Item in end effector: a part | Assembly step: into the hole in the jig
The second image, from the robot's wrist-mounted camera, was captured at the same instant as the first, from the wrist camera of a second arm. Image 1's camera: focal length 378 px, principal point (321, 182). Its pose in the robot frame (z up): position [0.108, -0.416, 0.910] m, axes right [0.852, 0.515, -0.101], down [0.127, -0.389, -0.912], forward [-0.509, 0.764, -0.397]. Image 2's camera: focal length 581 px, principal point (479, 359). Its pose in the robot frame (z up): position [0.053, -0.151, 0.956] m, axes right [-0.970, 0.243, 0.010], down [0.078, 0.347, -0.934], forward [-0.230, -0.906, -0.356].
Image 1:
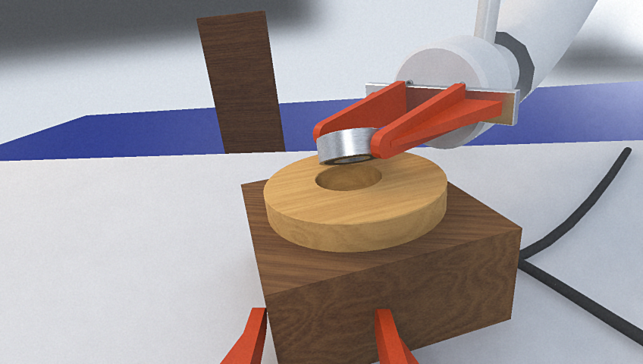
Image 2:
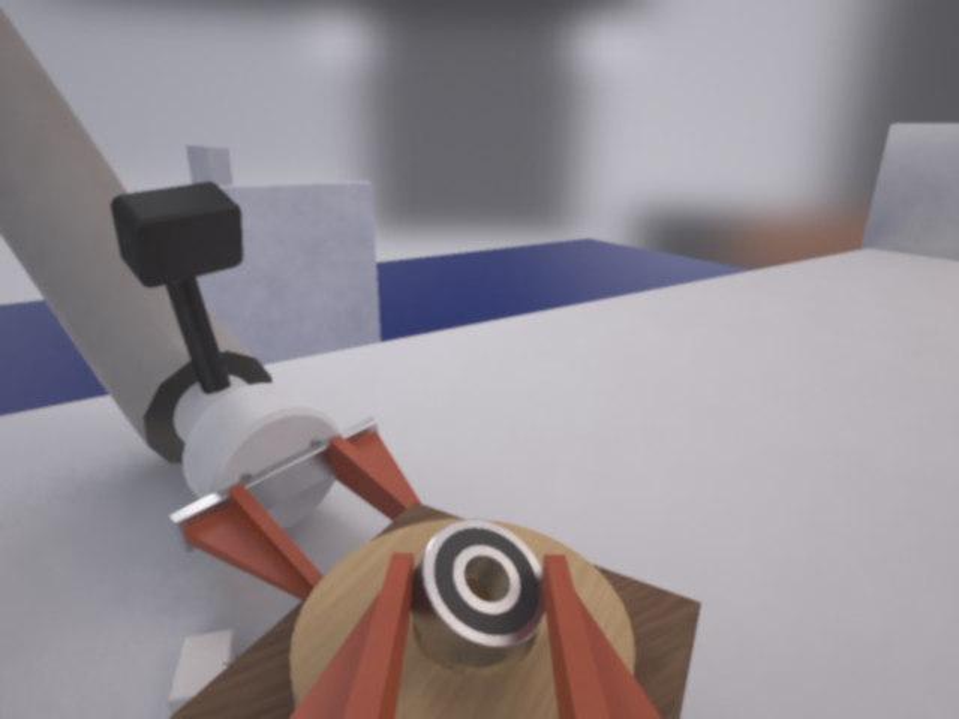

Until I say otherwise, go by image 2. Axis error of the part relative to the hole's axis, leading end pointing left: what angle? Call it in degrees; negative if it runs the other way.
21

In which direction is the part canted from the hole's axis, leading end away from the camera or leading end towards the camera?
away

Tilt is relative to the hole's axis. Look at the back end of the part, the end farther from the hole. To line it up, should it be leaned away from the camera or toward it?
Away

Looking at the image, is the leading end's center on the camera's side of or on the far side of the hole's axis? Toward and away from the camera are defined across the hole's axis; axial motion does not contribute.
camera's side

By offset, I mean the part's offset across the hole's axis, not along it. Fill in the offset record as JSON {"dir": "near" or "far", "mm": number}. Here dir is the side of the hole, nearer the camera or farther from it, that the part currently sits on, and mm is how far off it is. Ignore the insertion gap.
{"dir": "near", "mm": 1.9}
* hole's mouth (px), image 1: (348, 176)
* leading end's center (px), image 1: (352, 159)
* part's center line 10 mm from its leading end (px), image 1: (349, 139)
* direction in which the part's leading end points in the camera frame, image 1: [0.12, 0.99, -0.08]
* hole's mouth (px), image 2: (475, 620)
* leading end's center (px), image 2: (469, 600)
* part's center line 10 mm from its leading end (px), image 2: (484, 581)
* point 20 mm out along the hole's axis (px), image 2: (476, 558)
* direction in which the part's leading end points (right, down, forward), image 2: [-0.37, 0.71, 0.60]
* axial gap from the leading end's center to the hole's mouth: 8.5 mm
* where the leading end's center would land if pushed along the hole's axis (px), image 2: (469, 626)
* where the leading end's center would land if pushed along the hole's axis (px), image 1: (353, 175)
